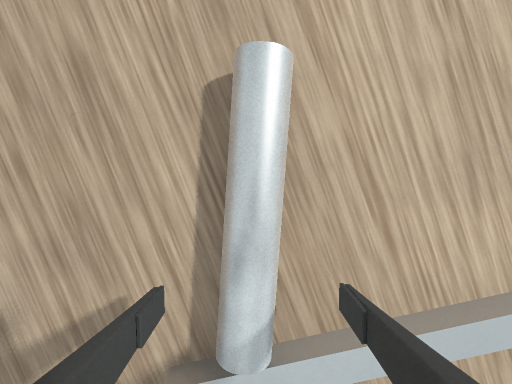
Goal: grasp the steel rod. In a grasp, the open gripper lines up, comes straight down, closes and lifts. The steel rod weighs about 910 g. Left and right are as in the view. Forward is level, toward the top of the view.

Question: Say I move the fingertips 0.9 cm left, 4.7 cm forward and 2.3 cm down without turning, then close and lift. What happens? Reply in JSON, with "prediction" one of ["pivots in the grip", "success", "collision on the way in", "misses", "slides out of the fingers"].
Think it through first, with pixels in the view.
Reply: Open fingertips: (159, 194) and (308, 192)
Their height above the table: 1.2 cm
Way in: clear.
The fingers overlap it by 1.9 cm from their tips.
Width at the pads: 3.0 cm
Once gripped, the pads press on it head-on.
Weight: about 910 g
Center of mass: (253, 210), 0.8 cm horizontally from the middle of where it's gripped
The pads can hold that.
Answer: {"prediction": "success"}

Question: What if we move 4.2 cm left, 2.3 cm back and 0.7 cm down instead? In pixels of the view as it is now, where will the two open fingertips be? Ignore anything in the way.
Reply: (85, 338) and (250, 335)

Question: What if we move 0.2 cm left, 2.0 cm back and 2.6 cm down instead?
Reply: (177, 310) and (318, 308)
